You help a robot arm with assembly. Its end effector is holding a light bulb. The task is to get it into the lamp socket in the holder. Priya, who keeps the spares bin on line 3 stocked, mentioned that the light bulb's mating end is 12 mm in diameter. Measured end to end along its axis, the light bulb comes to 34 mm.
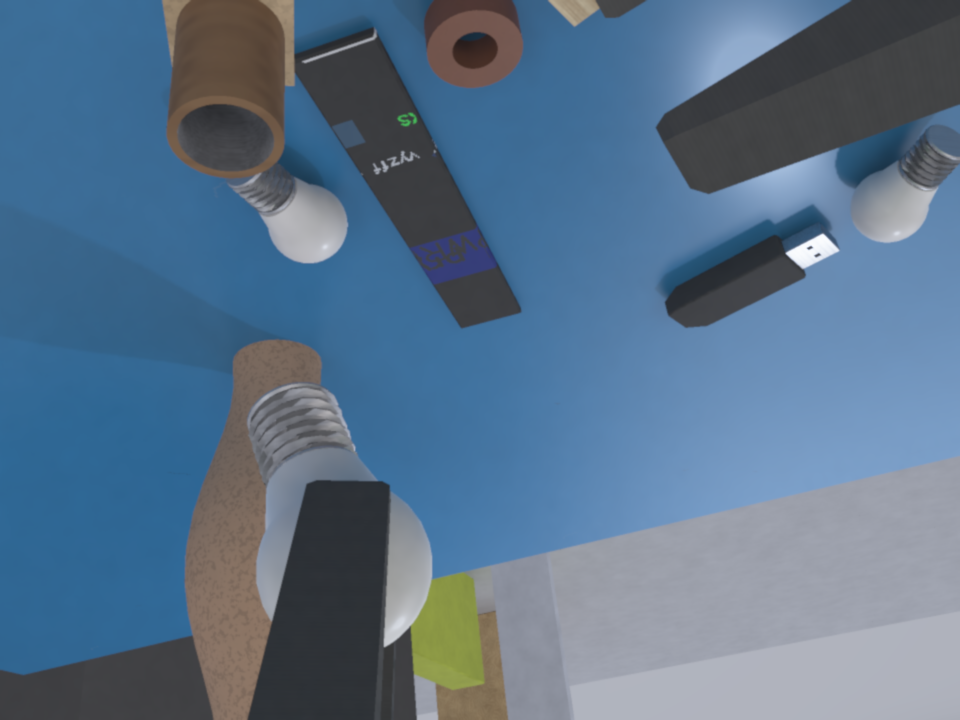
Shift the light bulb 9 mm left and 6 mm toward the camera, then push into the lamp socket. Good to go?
No. Tilt the light bulb's rear end 13° left and 16° away from the camera, pivoting on its leading end. Then make that move, and push it straight in.
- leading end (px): (291, 412)
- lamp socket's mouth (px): (226, 139)
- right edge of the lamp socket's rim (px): (274, 142)
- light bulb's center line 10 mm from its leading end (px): (311, 470)
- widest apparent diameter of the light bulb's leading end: 91 px
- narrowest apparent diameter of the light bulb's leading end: 60 px
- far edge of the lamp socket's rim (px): (226, 171)
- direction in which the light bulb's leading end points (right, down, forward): [-0.38, -0.66, 0.65]

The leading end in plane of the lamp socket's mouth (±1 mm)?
no
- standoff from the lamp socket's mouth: 41 mm
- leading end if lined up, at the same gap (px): (214, 387)
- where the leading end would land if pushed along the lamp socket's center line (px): (291, 173)
